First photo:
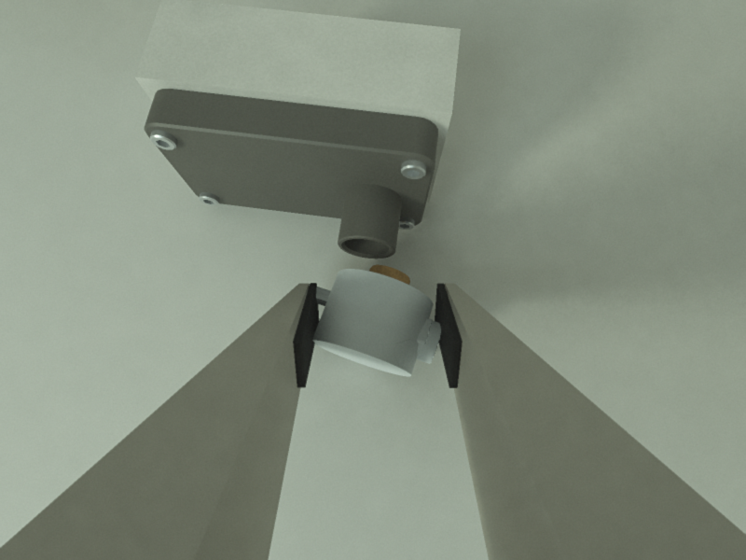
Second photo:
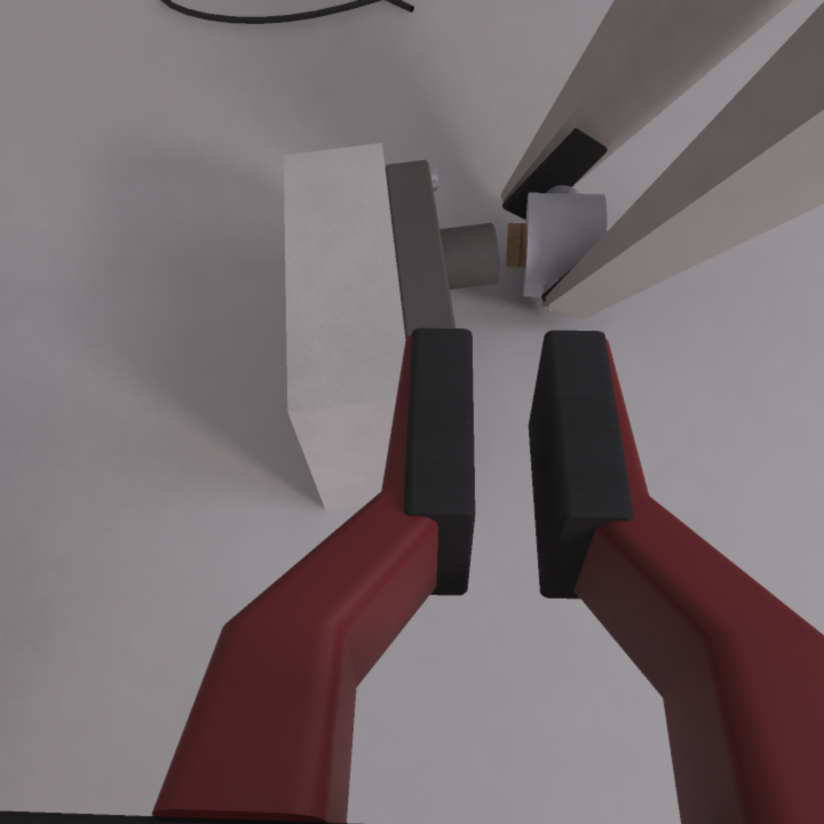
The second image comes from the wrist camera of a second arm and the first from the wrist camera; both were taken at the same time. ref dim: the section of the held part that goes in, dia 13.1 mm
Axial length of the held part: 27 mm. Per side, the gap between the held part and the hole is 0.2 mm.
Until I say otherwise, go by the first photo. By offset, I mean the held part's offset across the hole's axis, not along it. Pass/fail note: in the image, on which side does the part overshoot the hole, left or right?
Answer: Right
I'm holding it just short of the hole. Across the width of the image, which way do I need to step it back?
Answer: To the left.
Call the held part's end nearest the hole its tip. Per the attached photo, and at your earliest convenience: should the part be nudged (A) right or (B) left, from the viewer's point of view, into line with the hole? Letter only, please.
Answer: B
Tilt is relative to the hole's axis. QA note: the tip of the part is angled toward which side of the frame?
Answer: Right
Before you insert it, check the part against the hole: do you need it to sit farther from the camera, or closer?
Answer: Closer
